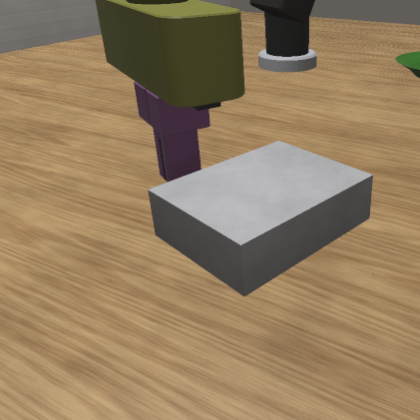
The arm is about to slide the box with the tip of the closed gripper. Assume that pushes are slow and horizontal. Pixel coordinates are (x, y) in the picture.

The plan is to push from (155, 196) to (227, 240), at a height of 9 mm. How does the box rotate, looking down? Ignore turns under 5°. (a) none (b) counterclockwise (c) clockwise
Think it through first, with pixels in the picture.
In the picture, it goes mostly right.
The center of mass is at (264, 204). Projected to the push's height, it's at (265, 214).
The push's line passes below the center of mass.
Pushing right, below the center of mass, turns it counterclockwise.
Answer: b
